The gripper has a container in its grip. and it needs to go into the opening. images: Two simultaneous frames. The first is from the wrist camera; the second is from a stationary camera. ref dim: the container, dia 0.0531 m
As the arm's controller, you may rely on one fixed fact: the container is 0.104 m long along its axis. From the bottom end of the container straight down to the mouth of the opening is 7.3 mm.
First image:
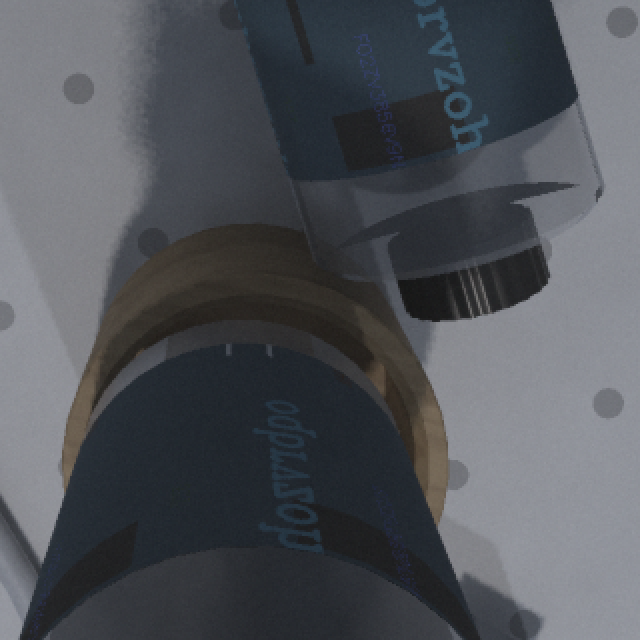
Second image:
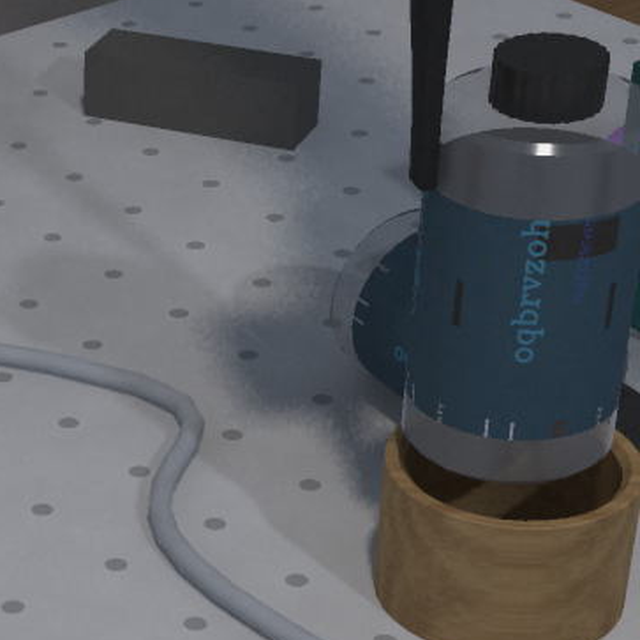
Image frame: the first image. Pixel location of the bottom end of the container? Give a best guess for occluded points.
(241, 476)
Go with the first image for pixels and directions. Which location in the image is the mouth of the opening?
(255, 466)
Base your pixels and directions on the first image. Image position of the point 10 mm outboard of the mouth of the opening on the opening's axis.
(257, 493)
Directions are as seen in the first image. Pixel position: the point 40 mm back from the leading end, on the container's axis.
(246, 617)
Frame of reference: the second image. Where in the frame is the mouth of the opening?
(513, 459)
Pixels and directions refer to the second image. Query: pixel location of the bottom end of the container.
(505, 433)
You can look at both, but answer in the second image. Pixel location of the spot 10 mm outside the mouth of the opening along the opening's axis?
(517, 426)
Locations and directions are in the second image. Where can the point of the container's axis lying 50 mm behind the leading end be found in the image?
(526, 260)
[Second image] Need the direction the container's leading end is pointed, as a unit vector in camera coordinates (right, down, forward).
[0.06, 0.83, 0.56]
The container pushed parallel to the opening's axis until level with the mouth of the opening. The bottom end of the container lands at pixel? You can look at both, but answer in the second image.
(502, 457)
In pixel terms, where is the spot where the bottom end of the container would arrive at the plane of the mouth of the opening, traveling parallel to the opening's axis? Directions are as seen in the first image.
(241, 457)
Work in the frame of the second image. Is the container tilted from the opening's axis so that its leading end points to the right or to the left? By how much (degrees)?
0°
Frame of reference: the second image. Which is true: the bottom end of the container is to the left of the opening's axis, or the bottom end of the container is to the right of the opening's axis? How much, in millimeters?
left, 2.8 mm
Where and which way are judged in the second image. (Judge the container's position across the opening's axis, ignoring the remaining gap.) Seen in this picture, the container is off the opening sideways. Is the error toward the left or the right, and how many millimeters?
Toward the left, 2.8 mm
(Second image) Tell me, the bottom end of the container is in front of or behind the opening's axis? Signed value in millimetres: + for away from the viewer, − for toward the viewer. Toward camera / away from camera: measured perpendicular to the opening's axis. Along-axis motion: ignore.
+0.5
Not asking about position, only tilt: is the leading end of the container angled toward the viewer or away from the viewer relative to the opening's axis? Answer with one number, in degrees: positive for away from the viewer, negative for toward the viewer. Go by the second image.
0
